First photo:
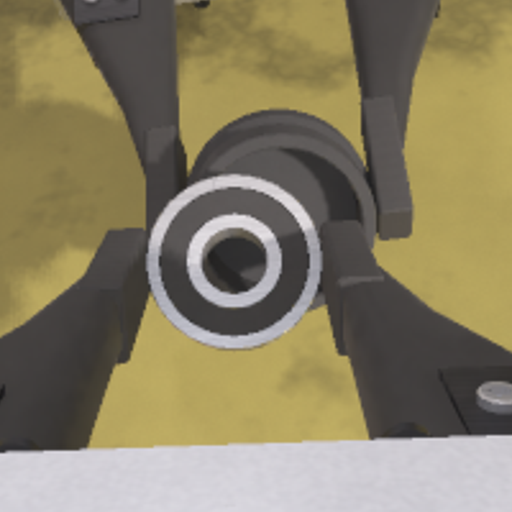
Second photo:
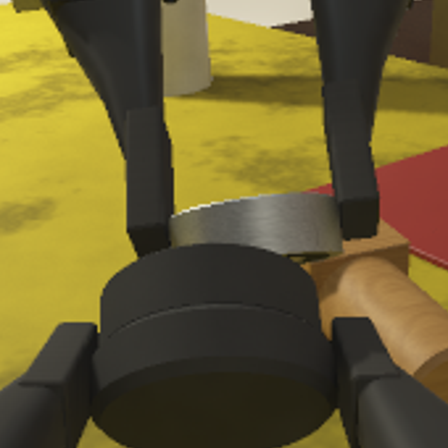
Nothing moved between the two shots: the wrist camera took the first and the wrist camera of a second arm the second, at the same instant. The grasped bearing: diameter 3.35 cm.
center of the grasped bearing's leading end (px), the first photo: (235, 267)
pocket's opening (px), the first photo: (281, 228)
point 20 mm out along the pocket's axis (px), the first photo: (285, 261)
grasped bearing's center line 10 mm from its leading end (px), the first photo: (234, 261)
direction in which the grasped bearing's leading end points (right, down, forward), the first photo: [0.00, 0.14, 0.99]
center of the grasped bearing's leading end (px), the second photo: (259, 264)
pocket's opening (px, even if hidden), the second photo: (209, 302)
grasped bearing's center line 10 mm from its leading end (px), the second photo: (252, 214)
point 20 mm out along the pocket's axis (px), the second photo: (204, 216)
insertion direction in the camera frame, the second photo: [0.06, 0.89, -0.46]
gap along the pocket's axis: 10.2 mm
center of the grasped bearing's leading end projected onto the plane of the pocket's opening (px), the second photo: (263, 308)
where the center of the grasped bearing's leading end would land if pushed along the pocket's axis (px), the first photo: (236, 251)

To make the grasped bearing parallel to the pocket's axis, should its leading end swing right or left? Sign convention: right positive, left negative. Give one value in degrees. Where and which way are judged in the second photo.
-3

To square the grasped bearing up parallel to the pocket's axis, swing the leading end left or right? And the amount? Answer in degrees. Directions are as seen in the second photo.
3° left

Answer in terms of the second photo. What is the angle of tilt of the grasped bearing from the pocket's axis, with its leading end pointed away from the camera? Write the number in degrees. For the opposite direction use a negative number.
28

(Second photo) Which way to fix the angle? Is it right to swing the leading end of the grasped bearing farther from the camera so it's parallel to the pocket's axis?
no

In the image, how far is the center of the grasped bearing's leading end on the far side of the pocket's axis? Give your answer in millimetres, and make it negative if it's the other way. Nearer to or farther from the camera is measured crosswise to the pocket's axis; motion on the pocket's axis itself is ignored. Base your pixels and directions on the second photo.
3.8

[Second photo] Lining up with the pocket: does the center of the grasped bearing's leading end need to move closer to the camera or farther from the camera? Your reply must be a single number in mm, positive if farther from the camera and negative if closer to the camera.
-3.8
